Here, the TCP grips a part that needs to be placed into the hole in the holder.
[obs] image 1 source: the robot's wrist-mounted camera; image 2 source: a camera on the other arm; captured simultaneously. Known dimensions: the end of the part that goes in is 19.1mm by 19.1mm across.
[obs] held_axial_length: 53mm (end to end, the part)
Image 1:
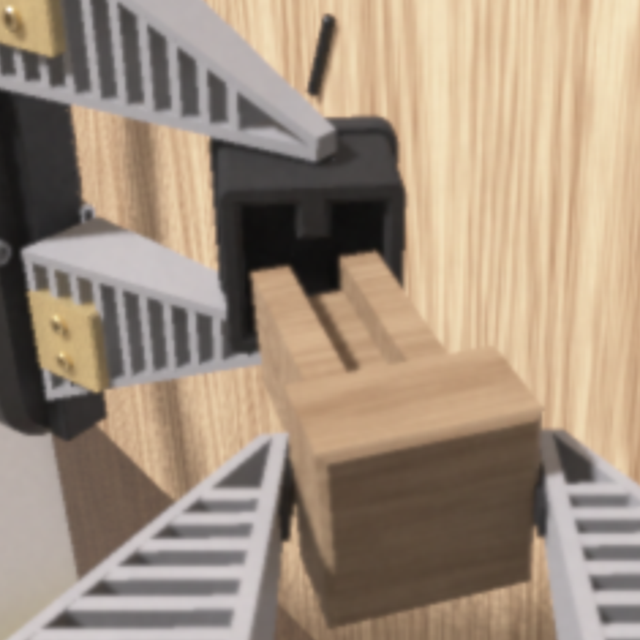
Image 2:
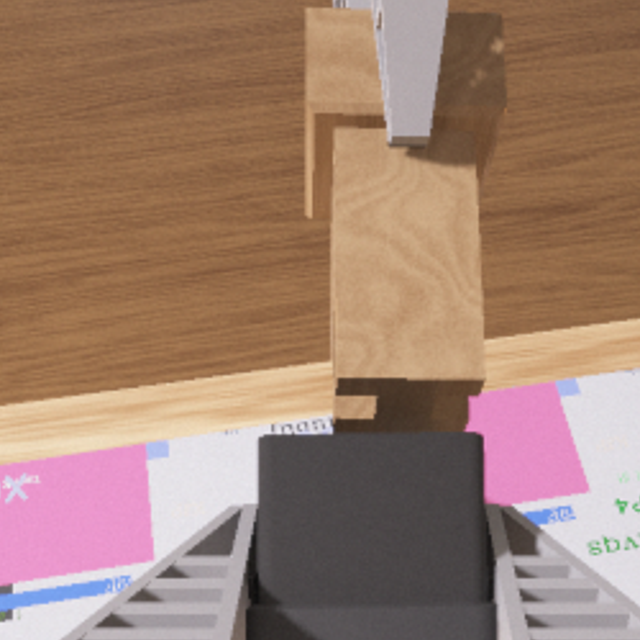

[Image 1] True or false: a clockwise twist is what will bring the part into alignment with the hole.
True

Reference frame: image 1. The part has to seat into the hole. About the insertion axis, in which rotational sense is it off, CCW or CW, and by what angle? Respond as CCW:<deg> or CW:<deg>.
CCW:2.7

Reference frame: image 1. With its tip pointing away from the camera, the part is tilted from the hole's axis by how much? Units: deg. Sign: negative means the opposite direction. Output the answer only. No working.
-1.4

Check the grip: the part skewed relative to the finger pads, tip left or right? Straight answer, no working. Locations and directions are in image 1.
left

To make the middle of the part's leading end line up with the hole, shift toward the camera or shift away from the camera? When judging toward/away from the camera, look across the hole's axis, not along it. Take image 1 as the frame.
toward

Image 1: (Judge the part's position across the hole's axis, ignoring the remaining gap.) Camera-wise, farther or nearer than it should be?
Farther
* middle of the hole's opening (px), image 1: (314, 272)
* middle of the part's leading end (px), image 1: (318, 318)
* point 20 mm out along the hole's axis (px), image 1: (324, 335)
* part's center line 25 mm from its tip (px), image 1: (365, 403)
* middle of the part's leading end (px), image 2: (404, 407)
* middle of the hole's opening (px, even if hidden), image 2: (369, 451)
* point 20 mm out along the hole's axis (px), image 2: (366, 305)
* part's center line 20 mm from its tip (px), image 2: (401, 274)
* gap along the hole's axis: 5.9 mm
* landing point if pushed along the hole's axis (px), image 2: (405, 451)
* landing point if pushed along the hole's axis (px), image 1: (315, 301)

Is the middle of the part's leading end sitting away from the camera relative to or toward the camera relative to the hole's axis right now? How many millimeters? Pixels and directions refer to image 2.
0.3 mm away

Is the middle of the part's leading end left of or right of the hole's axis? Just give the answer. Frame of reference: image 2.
right
